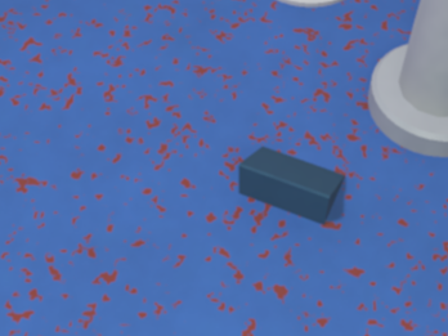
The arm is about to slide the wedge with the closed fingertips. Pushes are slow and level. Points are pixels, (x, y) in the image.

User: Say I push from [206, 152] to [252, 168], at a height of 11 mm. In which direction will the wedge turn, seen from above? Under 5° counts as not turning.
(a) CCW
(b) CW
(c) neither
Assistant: c
